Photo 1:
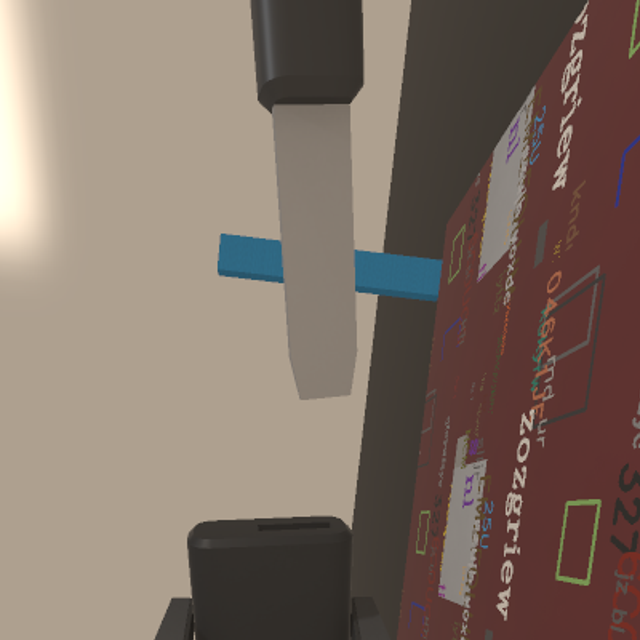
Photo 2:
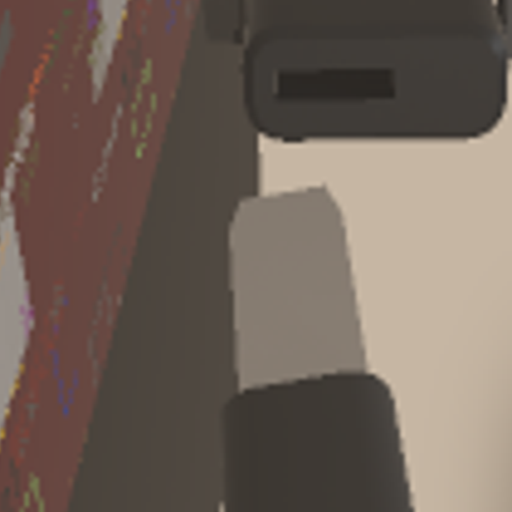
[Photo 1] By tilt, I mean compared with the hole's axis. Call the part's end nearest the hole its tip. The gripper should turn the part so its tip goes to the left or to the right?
So the tip goes to the left.
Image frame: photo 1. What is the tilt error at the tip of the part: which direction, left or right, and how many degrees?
Right, 4°
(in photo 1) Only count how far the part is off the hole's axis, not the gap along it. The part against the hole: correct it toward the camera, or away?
toward the camera
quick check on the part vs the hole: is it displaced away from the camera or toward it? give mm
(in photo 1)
away from the camera, 4.3 mm
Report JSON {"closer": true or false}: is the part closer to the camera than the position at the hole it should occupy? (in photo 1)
{"closer": false}
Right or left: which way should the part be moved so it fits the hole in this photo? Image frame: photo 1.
left
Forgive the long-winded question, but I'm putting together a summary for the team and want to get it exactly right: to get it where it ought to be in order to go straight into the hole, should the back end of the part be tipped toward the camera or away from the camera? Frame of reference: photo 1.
Toward
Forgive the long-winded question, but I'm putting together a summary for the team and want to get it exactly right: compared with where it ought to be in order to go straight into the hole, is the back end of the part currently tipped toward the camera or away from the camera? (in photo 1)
Away
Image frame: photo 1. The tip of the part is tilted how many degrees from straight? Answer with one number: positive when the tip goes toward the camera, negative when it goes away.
+2°
